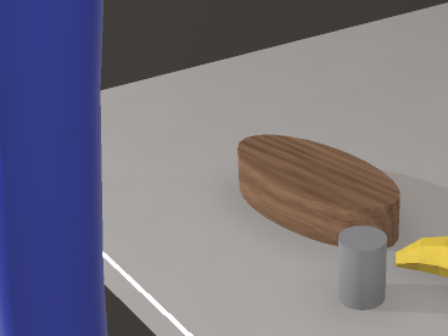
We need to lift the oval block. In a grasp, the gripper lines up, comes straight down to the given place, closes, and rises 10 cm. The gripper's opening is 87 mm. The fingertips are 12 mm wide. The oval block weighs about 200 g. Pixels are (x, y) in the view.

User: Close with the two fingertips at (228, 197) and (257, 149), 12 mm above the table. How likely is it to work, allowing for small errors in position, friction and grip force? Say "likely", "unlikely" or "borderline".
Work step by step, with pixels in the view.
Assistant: Way in: clear.
The fingers overlap it by 24 mm from their tips.
They meet a corner or a slope.
That's too steep for friction to hold.
Answer: unlikely
